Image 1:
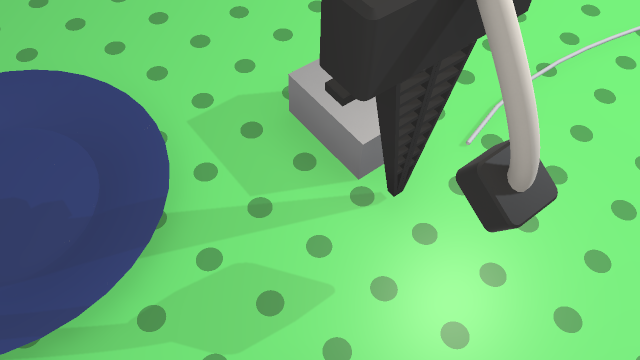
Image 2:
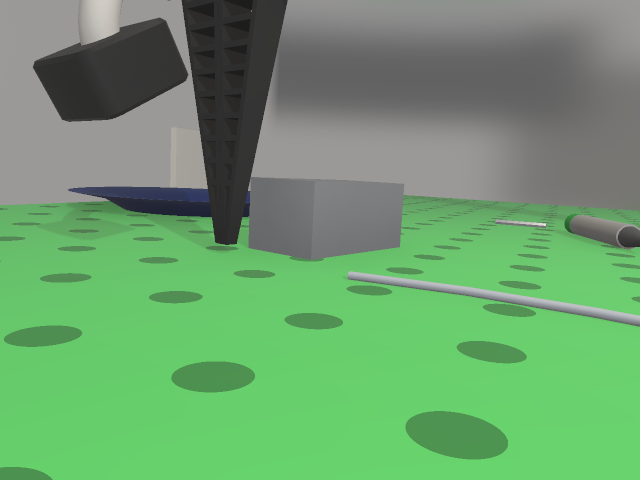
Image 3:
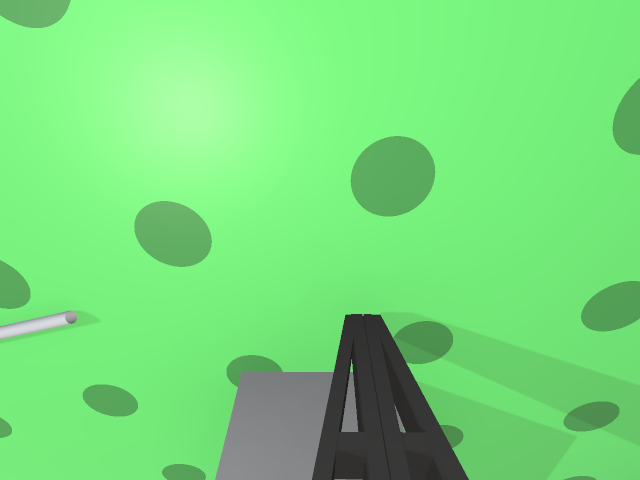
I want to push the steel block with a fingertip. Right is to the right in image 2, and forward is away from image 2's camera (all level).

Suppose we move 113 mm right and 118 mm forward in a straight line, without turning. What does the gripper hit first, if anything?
The steel block
